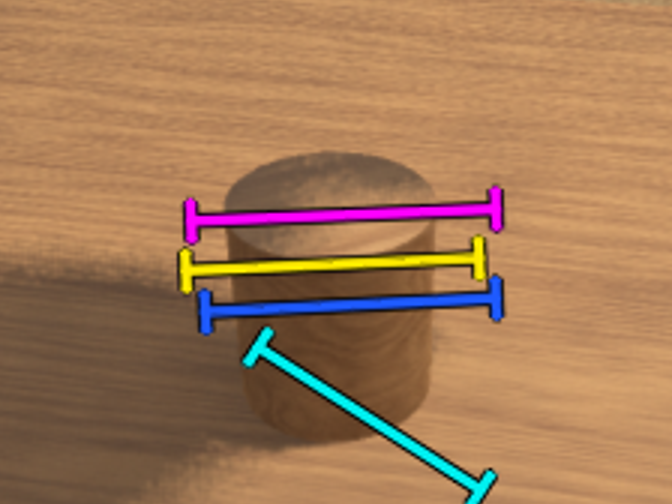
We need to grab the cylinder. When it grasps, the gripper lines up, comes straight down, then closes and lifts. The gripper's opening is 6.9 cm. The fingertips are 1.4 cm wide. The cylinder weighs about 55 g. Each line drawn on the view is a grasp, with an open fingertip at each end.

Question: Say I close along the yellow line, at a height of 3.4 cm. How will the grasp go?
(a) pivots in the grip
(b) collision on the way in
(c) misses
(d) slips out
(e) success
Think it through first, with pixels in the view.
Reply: Open fingertips: [186, 270] and [479, 257]
Way in: clear.
The fingers overlap it by 1.8 cm from their tips.
Width at the pads: 4.7 cm
Once gripped, the pads press on it head-on.
Weight: about 55 g
Center of mass: [334, 294], 0.1 cm horizontally from the middle of where it's gripped
The pads can hold that.
Answer: e
